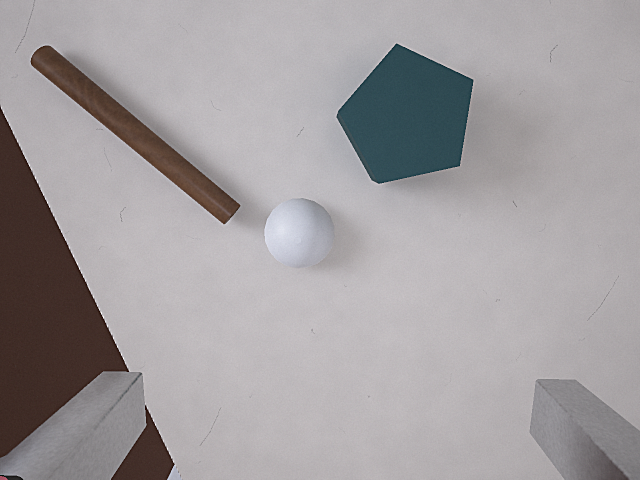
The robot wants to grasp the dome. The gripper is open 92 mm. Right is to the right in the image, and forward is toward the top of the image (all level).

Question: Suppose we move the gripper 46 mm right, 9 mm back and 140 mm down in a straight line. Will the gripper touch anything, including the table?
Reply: No.
